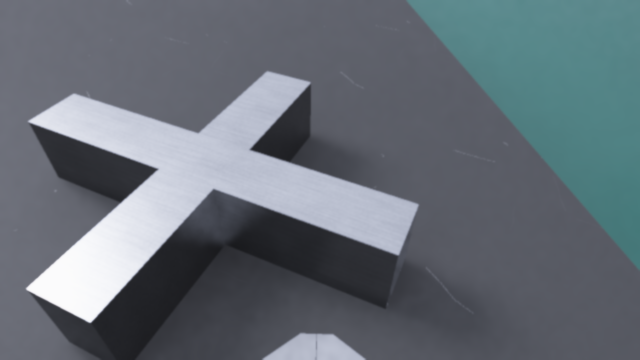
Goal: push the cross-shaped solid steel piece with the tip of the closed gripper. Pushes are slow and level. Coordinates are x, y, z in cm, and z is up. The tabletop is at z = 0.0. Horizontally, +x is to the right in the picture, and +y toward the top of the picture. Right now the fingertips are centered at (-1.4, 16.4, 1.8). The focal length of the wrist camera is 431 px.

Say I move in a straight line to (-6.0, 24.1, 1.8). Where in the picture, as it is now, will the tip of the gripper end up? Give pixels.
(207, 175)

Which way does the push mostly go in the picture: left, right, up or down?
up

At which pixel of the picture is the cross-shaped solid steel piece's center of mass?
(211, 189)

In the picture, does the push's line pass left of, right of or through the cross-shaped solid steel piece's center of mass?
Through it

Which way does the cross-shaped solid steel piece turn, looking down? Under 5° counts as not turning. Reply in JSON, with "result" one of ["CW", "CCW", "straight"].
{"result": "straight"}

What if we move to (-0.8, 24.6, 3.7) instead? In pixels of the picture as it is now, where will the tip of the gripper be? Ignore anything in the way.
(331, 134)
